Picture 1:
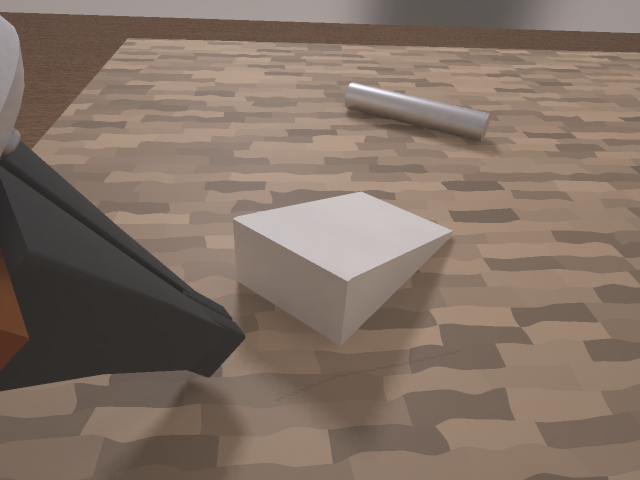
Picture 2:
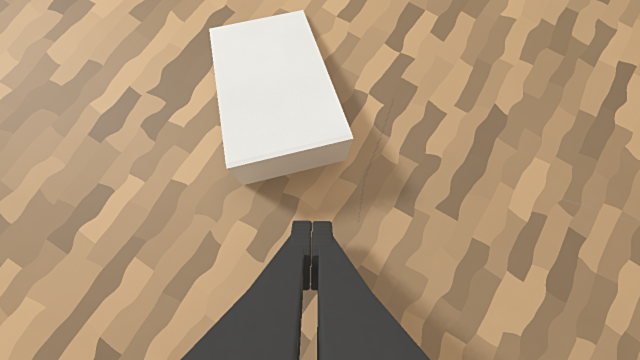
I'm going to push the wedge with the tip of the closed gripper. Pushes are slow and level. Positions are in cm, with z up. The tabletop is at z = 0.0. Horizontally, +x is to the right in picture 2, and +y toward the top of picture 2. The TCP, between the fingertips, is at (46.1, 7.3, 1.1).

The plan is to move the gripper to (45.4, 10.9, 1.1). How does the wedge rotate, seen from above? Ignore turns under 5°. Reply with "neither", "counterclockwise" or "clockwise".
neither
